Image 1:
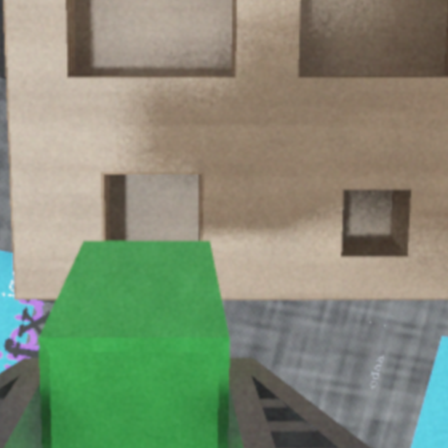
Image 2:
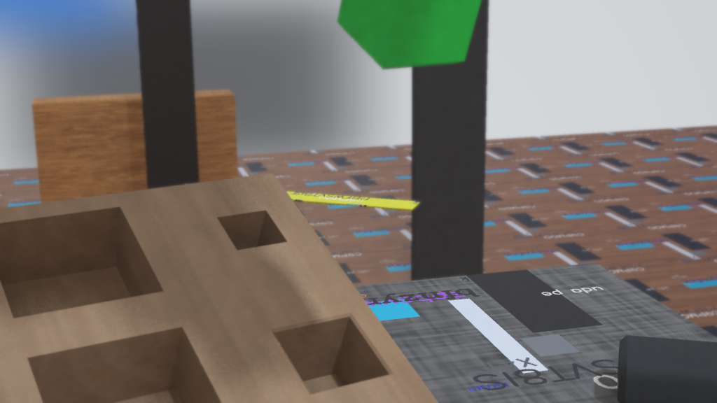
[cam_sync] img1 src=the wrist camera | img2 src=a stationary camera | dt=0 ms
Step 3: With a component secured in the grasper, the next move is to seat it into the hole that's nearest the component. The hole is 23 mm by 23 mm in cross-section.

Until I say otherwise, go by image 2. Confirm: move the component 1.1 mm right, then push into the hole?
Yes. It's already straight, so go ahead.
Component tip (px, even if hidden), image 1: [147, 300]
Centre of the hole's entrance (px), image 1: [152, 223]
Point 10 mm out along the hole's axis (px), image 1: [151, 229]
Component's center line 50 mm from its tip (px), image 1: [138, 391]
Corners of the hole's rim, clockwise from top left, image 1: [103, 175], [200, 175], [200, 270], [105, 270]
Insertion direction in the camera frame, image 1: [0.00, -0.25, 0.97]
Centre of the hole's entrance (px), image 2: [331, 351]
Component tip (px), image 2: [398, 46]
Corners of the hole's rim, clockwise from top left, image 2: [273, 330], [349, 314], [390, 372], [311, 392]
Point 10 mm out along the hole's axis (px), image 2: [338, 323]
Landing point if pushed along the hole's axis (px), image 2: [327, 349]
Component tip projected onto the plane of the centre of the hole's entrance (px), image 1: [155, 220]
